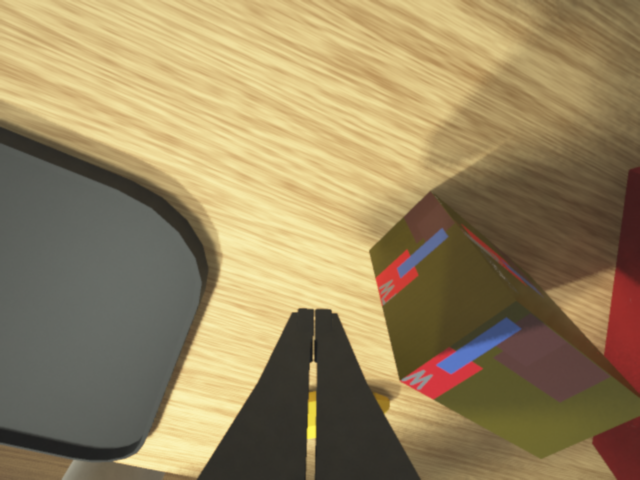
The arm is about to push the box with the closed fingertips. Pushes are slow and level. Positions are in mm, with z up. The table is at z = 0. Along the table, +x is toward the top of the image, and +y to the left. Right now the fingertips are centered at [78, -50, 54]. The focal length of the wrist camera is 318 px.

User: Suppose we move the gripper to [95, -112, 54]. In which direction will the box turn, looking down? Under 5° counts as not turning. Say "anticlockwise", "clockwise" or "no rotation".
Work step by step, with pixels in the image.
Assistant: The push goes from [314, 319] to [506, 280].
In the image, it goes mostly right.
The center of mass is at [481, 313]. Projected to the push's height, it's at [501, 346].
The push's line passes above the center of mass.
Pushing right, above the center of mass, turns it clockwise.
Answer: clockwise

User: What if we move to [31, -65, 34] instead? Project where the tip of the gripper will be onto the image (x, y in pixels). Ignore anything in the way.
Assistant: [347, 359]

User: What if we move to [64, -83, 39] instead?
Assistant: [394, 316]

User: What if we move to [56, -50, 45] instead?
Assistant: [315, 342]

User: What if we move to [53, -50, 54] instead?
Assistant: [315, 365]

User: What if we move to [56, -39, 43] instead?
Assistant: [288, 338]

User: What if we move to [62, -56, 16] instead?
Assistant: [328, 285]

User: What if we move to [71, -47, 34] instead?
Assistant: [307, 294]
